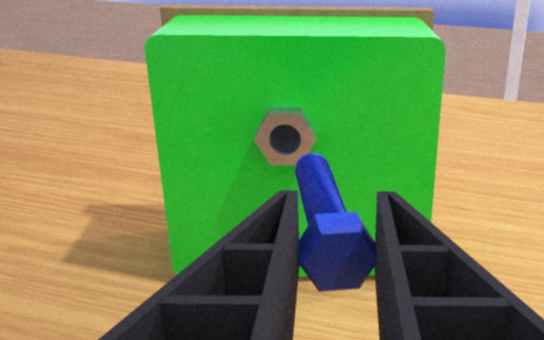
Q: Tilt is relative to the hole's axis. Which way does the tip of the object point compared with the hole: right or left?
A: Left
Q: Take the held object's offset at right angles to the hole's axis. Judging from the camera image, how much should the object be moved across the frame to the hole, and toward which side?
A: 7.0 mm toward the left
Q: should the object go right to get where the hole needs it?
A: no
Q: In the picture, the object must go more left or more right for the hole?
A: More left
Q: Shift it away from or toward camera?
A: Away
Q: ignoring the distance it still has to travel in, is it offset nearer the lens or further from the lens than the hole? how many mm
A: nearer the lens, 5.2 mm
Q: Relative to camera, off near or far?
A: Near
